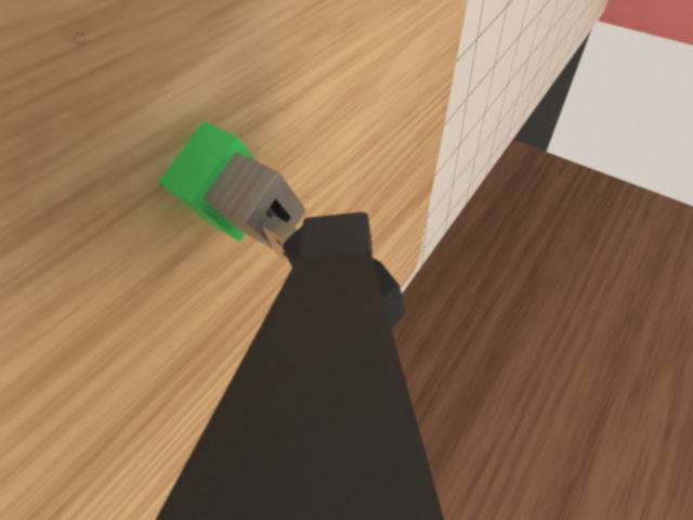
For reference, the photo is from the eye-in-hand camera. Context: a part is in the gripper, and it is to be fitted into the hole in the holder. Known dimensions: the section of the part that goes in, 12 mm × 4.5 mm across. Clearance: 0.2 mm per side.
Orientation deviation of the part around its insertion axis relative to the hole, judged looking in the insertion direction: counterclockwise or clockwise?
clockwise
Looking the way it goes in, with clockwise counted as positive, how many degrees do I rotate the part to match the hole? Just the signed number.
-16
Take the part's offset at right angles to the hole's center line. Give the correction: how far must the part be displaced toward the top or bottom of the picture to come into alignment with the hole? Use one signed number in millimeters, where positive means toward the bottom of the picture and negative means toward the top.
-5.3 mm
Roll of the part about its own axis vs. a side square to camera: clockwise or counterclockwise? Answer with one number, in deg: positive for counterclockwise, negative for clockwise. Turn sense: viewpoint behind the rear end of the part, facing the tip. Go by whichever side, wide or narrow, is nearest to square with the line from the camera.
-22
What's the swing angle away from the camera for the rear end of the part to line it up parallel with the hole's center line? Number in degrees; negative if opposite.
12
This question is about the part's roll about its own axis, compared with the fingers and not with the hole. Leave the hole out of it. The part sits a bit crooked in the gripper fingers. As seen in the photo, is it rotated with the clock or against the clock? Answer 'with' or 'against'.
against
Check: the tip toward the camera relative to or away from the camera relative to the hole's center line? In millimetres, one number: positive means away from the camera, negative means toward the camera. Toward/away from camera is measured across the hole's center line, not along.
-0.8
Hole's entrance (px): (279, 215)
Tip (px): (274, 234)
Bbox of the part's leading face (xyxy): [260, 214, 287, 253]
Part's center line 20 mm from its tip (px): (325, 266)
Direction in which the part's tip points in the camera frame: [-0.72, -0.43, 0.55]
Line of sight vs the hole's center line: 59°
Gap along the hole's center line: 2.1 mm
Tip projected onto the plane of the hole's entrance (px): (268, 231)
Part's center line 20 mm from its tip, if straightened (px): (333, 267)
